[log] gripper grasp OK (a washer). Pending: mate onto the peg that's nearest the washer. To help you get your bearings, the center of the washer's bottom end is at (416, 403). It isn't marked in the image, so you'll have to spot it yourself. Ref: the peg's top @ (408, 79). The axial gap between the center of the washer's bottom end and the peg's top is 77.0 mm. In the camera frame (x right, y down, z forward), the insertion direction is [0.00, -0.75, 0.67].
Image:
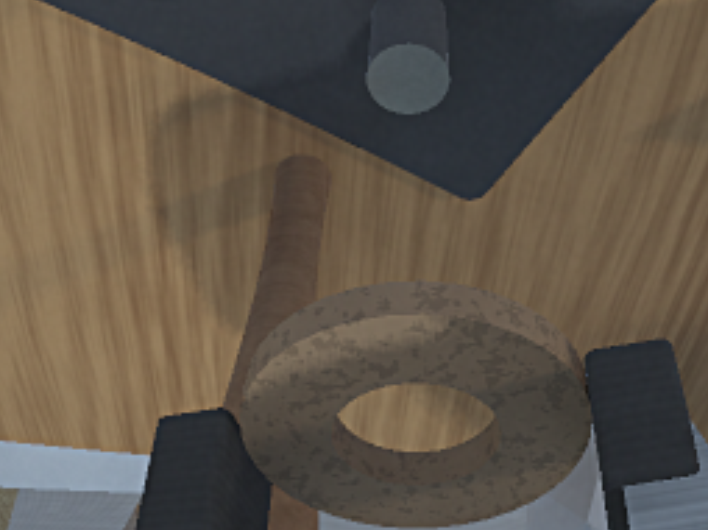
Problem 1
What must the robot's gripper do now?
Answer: It's lined up and straight, so slide it straight on.
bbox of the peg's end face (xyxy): [367, 44, 449, 113]
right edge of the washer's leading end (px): (584, 404)
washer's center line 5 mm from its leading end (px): (416, 436)
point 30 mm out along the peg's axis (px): (406, 174)
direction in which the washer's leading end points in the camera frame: [0.00, -0.75, 0.67]
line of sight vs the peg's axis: 31°
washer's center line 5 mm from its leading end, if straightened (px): (416, 436)
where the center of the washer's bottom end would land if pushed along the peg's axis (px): (416, 79)
